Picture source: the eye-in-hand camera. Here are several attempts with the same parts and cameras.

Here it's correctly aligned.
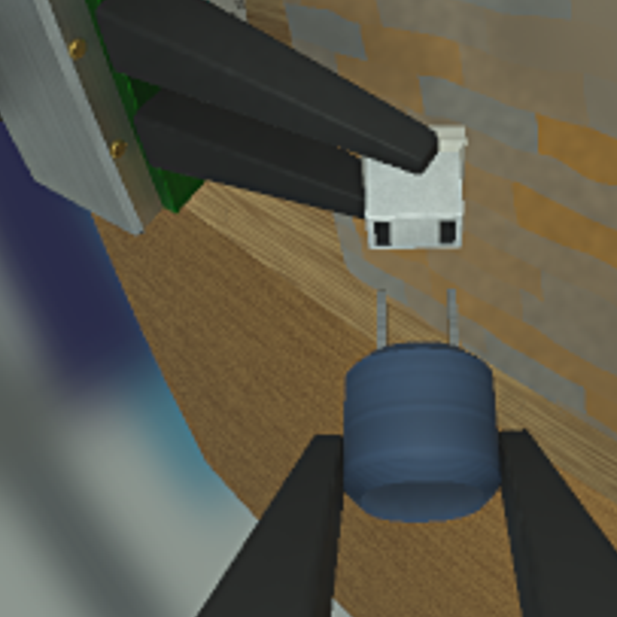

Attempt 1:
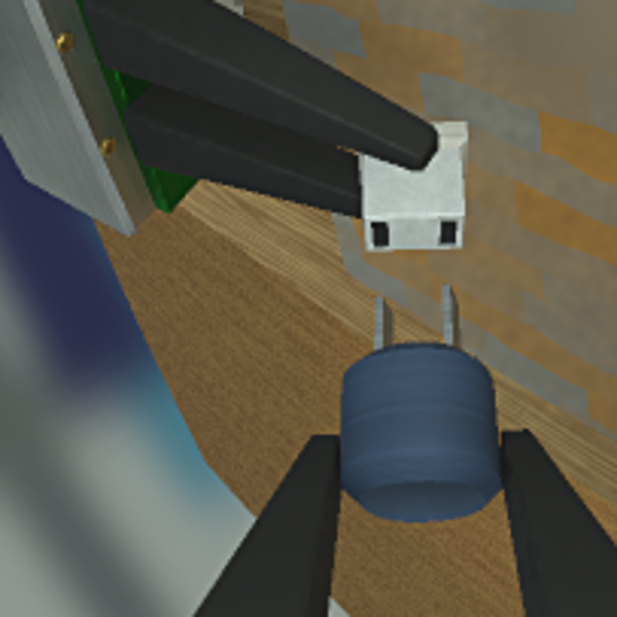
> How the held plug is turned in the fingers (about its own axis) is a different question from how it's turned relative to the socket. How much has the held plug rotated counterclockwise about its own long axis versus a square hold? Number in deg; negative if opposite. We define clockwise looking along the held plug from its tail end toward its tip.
15
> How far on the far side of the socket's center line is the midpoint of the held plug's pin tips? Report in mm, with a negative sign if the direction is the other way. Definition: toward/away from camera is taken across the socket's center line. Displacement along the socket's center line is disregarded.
5.2
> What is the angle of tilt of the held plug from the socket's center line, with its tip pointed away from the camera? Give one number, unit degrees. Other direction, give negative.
0
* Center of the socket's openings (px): (414, 233)

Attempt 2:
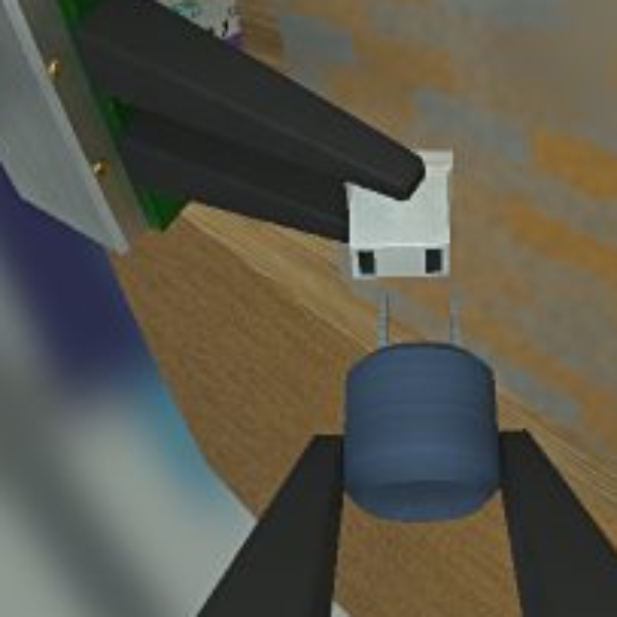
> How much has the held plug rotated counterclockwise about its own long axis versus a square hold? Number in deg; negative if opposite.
0
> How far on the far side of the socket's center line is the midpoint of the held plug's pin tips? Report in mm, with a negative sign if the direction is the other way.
0.5
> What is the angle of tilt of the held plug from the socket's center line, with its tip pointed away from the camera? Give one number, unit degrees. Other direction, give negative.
0
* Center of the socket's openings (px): (400, 262)

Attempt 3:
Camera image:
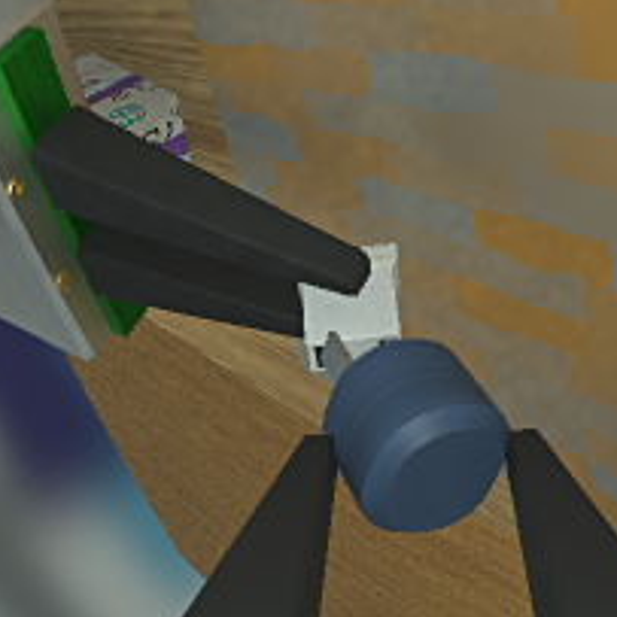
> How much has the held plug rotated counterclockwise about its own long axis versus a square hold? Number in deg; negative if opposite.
-23
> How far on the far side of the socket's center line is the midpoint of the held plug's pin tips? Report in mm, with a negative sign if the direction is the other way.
-5.8
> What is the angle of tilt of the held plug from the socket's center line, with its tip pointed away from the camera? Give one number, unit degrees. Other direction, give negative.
17
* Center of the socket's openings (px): (355, 353)

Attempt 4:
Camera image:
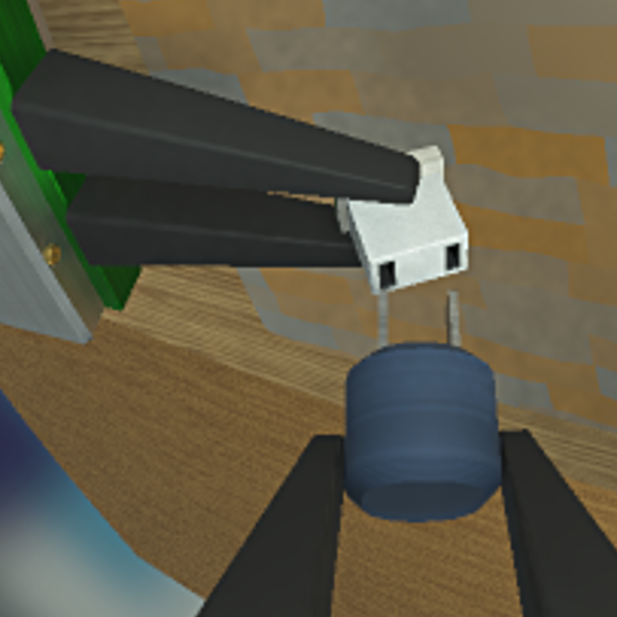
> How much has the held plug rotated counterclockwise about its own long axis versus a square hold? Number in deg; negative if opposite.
-5
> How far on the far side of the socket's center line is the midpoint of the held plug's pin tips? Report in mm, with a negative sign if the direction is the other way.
3.2
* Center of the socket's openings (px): (420, 266)

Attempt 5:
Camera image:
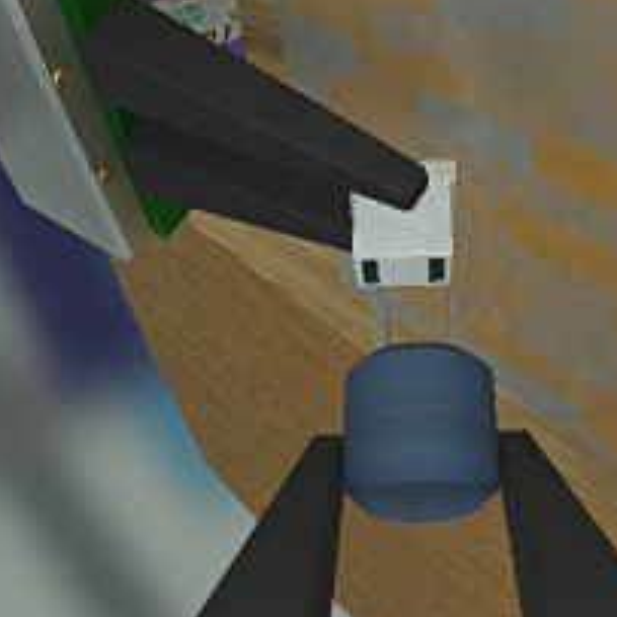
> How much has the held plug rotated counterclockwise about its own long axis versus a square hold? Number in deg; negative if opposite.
0
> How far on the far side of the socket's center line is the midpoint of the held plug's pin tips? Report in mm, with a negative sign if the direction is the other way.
-2.0
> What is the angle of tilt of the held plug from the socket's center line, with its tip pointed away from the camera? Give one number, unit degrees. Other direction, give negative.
0
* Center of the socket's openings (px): (403, 271)

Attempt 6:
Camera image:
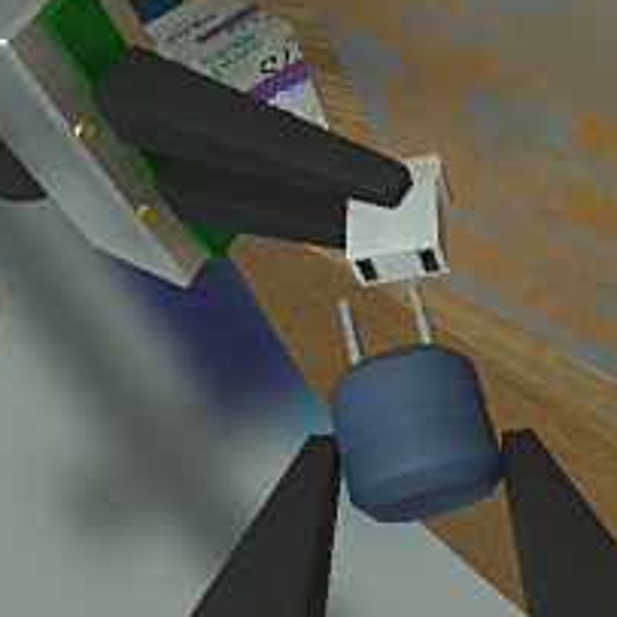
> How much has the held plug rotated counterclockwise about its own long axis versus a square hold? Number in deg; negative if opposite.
10
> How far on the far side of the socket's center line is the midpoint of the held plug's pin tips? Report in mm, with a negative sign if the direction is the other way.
-10.0
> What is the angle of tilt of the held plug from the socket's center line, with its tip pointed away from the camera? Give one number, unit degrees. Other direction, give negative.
-5
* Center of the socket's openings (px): (398, 266)

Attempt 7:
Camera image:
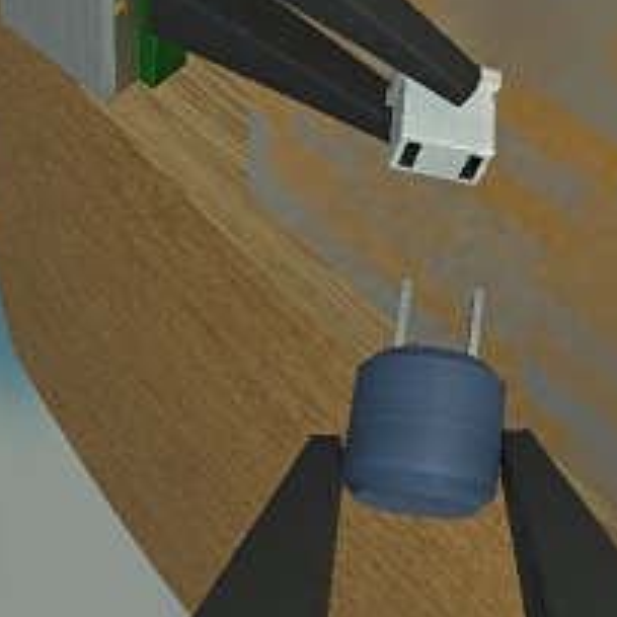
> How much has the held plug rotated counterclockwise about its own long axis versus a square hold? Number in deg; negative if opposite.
-3
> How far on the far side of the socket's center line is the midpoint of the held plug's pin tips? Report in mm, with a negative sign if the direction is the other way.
1.8
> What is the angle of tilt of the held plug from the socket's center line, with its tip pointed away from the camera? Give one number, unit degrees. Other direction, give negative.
-4
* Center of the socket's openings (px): (440, 161)
